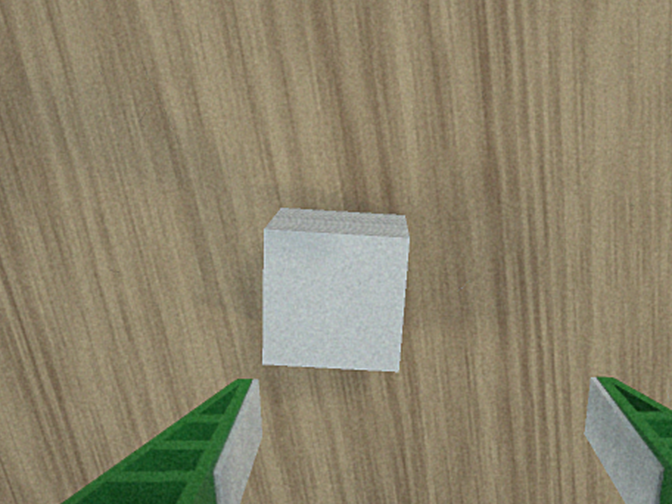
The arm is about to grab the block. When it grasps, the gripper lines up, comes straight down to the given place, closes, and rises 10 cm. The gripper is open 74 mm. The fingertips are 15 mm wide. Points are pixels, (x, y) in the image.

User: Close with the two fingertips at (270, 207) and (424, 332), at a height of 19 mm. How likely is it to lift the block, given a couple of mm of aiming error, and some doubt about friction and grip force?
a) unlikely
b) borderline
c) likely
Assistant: c
